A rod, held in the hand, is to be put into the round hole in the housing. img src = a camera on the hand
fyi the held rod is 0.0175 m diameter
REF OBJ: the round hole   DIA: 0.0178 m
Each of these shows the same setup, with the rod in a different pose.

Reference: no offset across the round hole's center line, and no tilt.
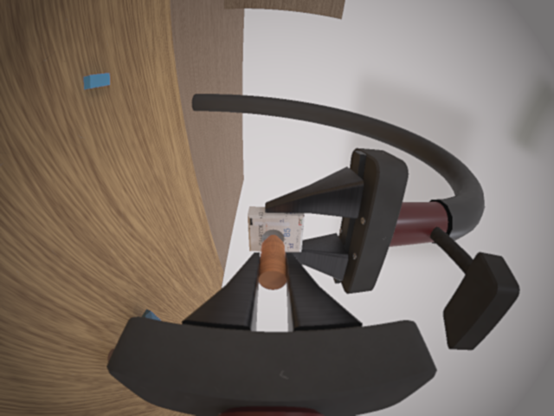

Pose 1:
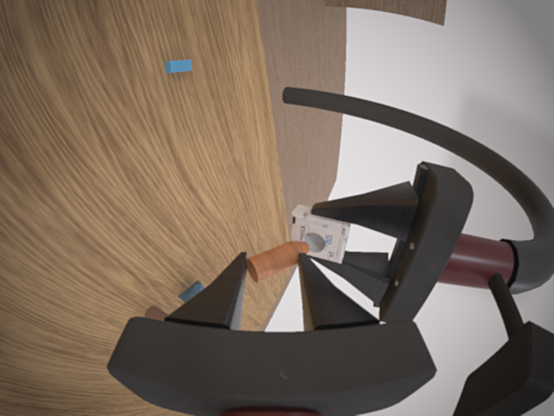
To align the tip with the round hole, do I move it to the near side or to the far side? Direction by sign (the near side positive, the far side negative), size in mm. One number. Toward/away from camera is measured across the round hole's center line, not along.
4.3

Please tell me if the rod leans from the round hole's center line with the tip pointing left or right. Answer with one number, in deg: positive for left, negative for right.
-30
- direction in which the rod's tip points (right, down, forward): [0.83, -0.27, 0.48]

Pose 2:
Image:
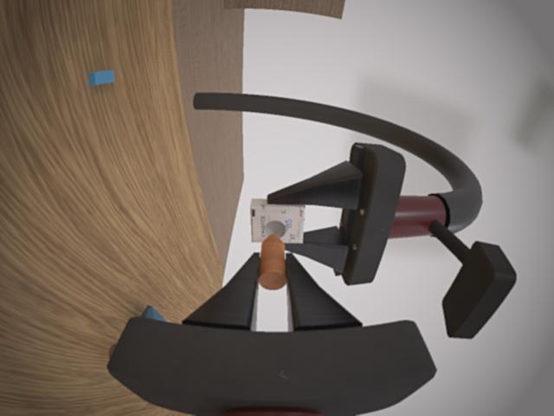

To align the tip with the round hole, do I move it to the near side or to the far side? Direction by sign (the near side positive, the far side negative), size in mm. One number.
2.8

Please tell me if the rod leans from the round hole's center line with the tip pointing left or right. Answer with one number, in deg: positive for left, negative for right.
0
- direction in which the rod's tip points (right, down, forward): [-0.01, -0.48, 0.88]

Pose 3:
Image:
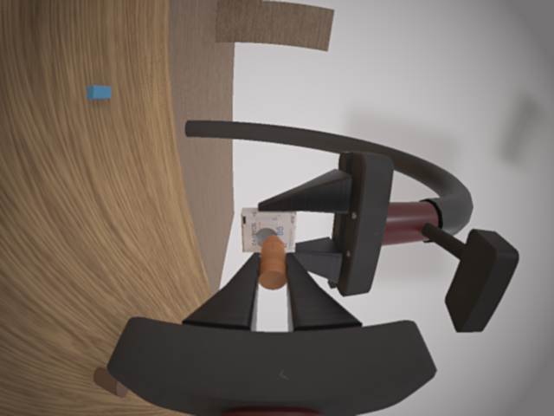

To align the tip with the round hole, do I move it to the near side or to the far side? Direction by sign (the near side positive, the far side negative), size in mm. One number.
0.5

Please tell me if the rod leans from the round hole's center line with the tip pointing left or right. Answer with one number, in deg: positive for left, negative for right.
-3
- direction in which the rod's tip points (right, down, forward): [-0.01, -0.45, 0.89]

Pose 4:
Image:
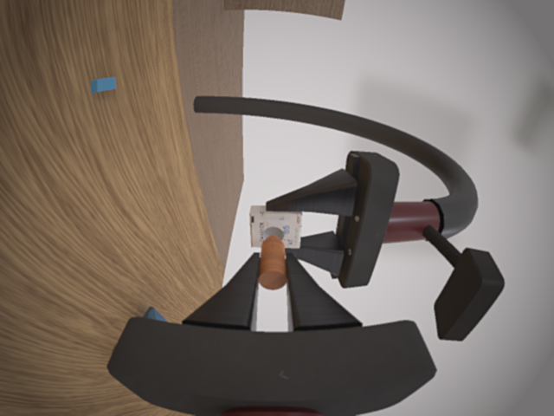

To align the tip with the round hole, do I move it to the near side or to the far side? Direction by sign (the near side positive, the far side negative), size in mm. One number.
-5.1

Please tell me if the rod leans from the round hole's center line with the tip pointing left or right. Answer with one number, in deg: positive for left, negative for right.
0
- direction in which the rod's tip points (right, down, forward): [-0.01, -0.45, 0.89]

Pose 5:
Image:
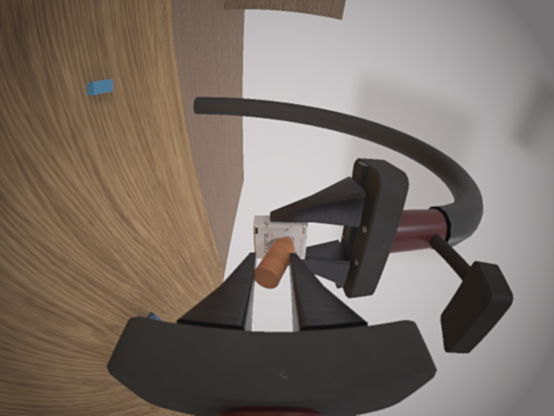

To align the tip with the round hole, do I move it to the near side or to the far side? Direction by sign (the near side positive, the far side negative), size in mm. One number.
-7.9

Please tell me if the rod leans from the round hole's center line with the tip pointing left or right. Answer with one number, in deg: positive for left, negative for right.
-20
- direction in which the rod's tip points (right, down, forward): [0.34, -0.40, 0.85]

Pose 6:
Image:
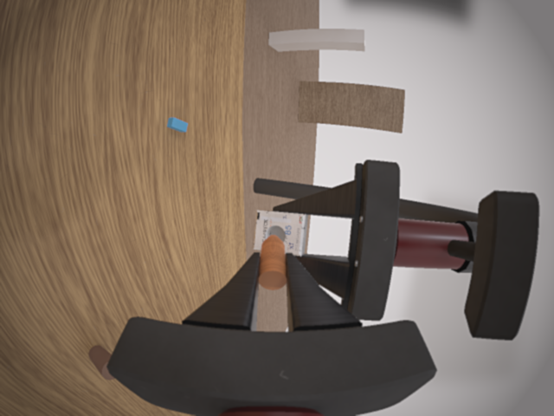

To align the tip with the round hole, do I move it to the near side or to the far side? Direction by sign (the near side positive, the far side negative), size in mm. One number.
-1.7

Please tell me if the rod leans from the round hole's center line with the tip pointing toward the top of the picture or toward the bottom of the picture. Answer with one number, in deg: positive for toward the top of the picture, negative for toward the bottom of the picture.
34
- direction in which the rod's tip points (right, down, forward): [-0.01, -0.45, 0.89]

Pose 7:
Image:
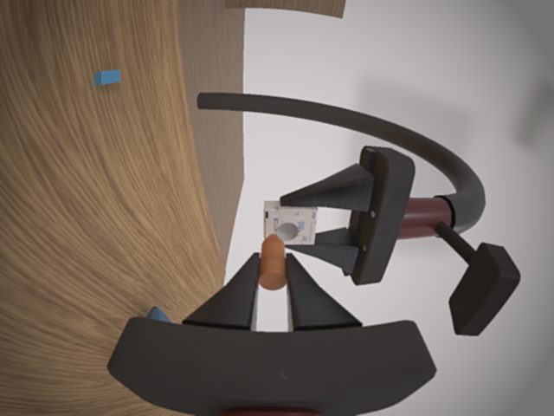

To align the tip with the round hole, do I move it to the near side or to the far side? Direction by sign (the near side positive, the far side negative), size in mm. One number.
-0.6

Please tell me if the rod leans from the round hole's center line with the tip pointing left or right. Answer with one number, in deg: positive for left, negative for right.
0
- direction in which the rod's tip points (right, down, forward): [-0.01, -0.49, 0.87]
